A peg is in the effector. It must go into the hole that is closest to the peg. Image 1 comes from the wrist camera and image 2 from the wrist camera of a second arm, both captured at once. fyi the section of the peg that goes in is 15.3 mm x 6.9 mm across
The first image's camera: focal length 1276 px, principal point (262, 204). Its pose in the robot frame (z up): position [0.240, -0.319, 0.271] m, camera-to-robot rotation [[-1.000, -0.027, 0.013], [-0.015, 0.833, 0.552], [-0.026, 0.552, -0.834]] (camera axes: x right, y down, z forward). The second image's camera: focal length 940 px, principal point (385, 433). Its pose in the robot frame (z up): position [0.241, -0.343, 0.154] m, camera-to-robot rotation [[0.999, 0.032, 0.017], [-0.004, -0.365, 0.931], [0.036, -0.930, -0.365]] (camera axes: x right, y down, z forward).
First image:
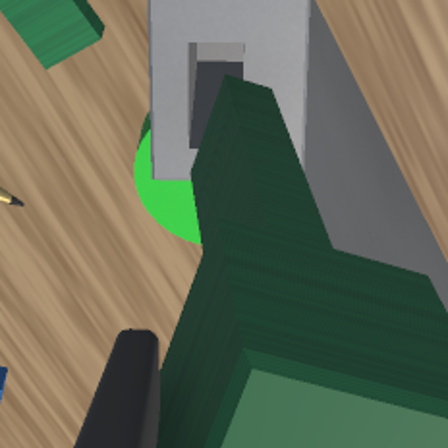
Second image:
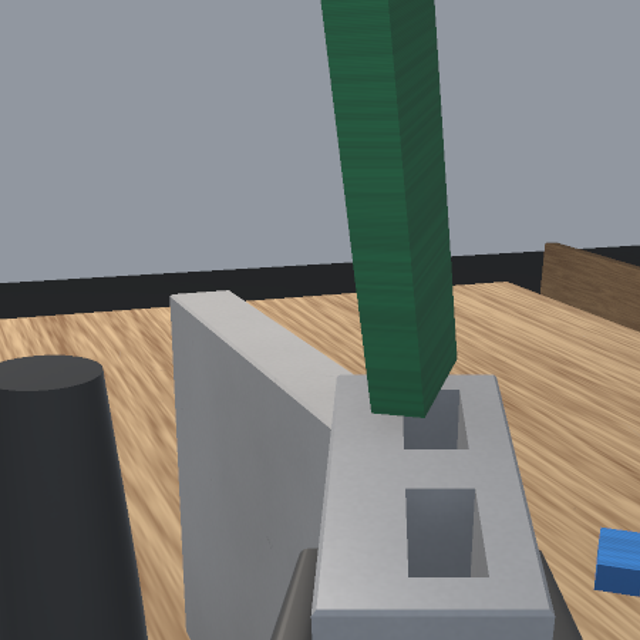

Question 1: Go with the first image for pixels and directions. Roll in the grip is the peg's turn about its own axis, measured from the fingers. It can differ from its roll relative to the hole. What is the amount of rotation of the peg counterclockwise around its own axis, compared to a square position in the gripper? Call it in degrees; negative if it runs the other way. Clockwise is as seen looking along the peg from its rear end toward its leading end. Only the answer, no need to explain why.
-19

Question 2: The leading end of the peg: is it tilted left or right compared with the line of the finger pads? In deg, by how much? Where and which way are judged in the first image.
7° left

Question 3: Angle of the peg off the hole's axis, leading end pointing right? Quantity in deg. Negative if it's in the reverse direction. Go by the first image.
-5

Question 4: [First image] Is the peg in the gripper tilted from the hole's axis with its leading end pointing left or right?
left

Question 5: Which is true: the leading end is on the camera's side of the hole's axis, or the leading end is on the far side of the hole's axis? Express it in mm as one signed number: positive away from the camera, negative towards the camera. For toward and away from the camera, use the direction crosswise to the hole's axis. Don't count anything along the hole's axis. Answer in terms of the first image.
4.0

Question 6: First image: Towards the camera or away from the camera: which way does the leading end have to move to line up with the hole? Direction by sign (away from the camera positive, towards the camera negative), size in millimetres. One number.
-4.0

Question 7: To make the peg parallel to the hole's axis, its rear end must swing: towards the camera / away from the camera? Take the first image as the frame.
away

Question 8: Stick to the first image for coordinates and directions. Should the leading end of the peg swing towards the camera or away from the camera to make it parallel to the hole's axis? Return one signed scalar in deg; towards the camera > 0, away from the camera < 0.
4

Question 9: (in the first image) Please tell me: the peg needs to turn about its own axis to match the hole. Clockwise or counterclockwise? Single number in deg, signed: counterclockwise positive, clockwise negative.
19

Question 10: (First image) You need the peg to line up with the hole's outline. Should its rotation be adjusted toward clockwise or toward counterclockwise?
It should be adjusted toward counterclockwise.
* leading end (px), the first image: (230, 130)
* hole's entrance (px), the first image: (215, 97)
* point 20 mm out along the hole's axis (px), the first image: (212, 155)
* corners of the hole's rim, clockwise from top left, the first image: (187, 42), (243, 42), (242, 149), (188, 148)
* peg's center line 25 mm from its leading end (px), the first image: (248, 198)
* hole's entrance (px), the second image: (433, 417)
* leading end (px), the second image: (416, 385)
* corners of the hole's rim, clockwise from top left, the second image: (401, 389), (459, 389), (469, 449), (403, 449)
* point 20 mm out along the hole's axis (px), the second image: (437, 265)
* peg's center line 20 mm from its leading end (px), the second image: (402, 237)
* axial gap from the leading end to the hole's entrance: 2.7 mm
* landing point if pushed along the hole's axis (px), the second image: (415, 403)
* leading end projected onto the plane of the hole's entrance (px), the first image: (230, 123)

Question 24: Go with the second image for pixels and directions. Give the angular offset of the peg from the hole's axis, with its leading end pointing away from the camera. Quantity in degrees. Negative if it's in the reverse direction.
4

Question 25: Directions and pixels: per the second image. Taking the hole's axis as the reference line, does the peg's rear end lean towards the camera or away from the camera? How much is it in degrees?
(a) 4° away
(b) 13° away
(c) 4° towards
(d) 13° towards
c

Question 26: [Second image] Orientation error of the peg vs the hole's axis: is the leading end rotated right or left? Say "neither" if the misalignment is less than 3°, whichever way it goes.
right

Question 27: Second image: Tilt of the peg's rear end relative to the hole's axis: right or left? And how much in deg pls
5° left
